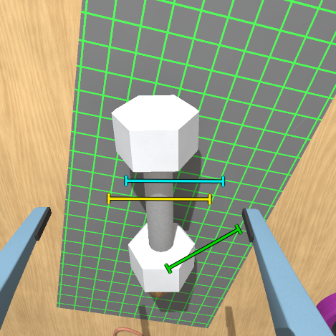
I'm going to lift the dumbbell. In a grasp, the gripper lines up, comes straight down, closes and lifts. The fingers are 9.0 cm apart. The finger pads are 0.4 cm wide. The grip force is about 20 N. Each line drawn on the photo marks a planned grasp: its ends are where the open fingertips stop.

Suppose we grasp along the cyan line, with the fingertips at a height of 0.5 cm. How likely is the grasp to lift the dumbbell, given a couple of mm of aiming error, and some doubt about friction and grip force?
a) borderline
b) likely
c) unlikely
b
